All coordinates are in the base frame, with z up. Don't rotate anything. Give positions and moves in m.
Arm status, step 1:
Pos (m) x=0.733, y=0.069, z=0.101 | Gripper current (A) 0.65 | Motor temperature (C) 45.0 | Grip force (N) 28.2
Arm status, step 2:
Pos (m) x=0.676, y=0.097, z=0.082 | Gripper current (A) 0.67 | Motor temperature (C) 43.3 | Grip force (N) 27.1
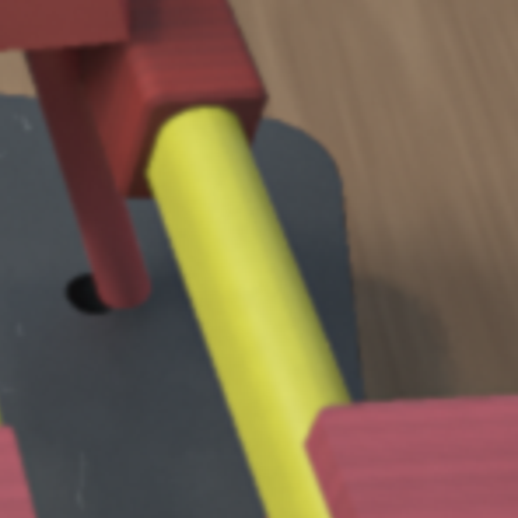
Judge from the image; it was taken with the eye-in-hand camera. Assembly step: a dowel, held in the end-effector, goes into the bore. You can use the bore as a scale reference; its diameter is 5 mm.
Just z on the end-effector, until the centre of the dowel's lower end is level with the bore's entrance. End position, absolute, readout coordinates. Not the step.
x=0.676, y=0.097, z=0.081
